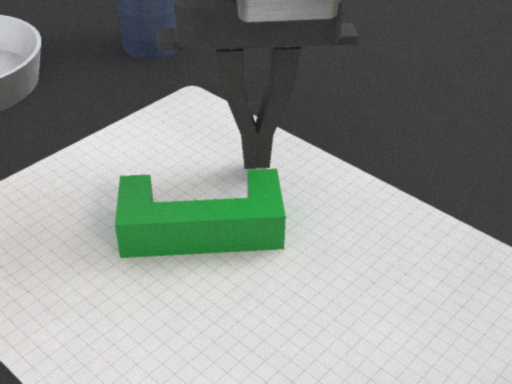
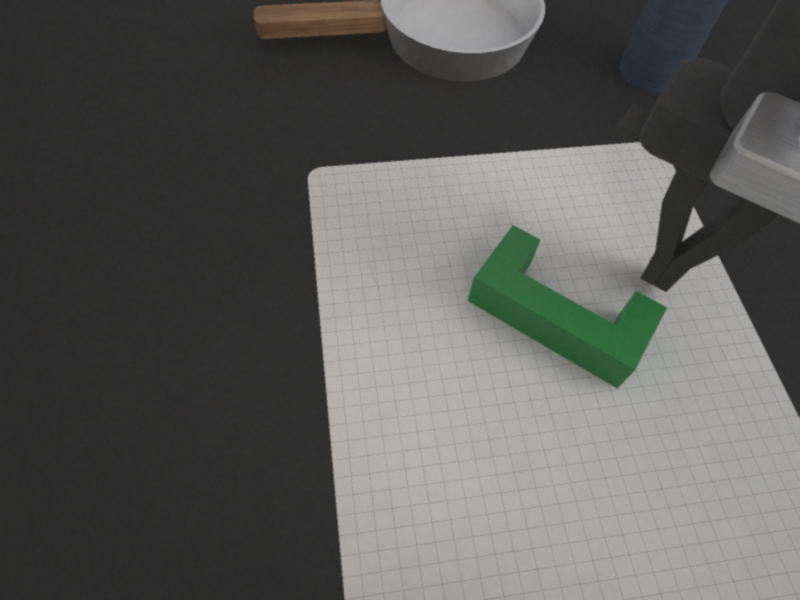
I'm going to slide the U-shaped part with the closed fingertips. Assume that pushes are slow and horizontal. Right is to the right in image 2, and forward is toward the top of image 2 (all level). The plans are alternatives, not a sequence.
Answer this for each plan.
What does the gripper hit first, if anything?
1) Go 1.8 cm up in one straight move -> Nothing
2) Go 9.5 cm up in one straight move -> Nothing
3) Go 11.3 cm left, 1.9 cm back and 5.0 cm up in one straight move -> Nothing
